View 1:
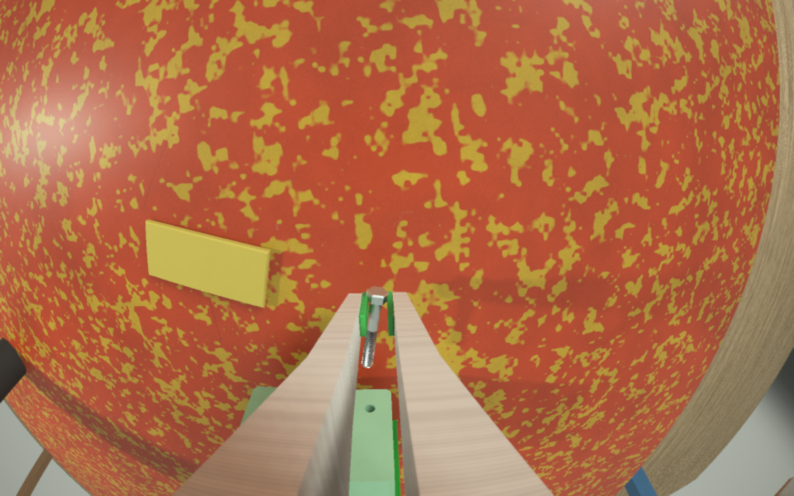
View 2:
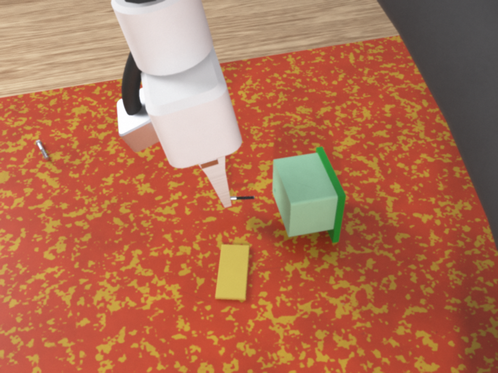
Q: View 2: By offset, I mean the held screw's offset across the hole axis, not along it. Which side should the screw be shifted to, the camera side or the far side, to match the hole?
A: The camera side, 3.5 mm.
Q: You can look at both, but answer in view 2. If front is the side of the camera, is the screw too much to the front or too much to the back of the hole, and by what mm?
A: Too much to the back, 3.5 mm.
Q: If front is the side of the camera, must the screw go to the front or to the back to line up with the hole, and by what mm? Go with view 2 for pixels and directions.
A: To the front, 3.5 mm.
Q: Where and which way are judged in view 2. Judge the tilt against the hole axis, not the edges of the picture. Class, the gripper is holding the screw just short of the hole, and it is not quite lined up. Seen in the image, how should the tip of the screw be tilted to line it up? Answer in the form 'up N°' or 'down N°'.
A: up 7°
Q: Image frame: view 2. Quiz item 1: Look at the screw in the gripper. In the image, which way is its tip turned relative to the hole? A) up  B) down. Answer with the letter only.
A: B
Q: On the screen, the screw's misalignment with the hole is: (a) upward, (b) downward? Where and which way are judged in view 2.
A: (b) downward
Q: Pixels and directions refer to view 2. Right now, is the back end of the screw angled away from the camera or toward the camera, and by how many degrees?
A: Away from the camera, 7 degrees
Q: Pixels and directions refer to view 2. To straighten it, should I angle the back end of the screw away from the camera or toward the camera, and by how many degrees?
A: Toward the camera, 7 degrees
